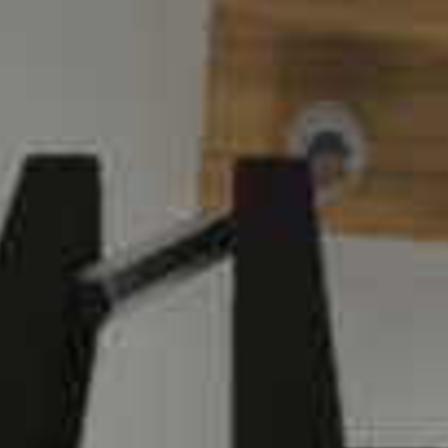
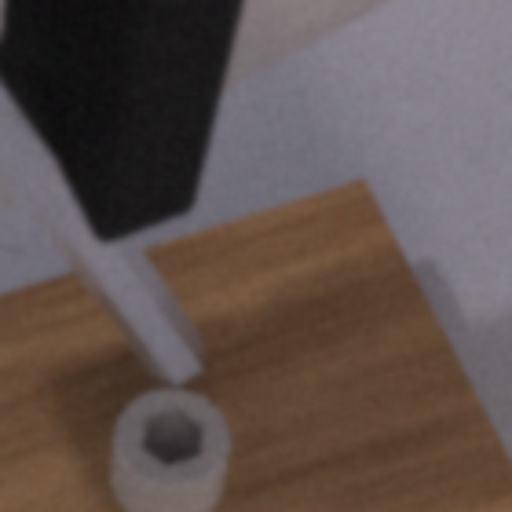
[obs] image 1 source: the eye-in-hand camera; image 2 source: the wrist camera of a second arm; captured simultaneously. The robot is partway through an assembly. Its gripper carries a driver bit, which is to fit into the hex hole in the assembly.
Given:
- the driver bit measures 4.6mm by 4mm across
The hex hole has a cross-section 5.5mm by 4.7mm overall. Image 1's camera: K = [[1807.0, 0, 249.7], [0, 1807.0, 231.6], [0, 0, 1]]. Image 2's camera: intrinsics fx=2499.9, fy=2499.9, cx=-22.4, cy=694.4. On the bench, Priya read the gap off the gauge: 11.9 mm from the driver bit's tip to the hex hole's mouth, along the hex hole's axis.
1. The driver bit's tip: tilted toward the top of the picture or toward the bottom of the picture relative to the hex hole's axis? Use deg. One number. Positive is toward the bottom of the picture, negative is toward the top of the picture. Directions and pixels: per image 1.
3
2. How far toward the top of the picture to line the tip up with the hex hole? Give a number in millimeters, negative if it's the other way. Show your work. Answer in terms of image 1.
Tip at (331, 174), hex hole at (327, 151)
Gap along the axis ≈ 11.9 mm
Pushed straight in, it lands at (325, 150)
Its miss has a component of 1.4 px toward the top of the picture
Scale that way ≈ 8.5 px/mm
Offset = 1.4 / 8.5 = 0.2 mm
Answer: -0.2
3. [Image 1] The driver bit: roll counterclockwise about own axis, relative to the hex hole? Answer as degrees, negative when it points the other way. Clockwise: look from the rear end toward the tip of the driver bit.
4
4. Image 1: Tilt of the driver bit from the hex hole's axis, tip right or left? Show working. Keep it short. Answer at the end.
Tip at (331, 174)
50 mm back along its center line: (149, 270)
If it were straight, that would be at (369, 313)
The difference has a component of 219.4 px left
At about 12.11 px/mm, that's 219.4 / 12.11 = 18.1 mm
Its rear end leans asin(18.1 / 50) = 21° that way, so its tip points right
Answer: right
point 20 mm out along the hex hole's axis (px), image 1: (338, 193)
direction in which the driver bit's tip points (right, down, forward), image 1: [0.35, -0.19, 0.92]
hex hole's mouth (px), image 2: (172, 437)
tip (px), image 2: (179, 359)
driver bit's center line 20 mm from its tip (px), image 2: (94, 242)
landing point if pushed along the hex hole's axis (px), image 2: (168, 436)
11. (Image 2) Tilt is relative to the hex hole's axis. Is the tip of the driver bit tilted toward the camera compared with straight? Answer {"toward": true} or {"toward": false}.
{"toward": false}
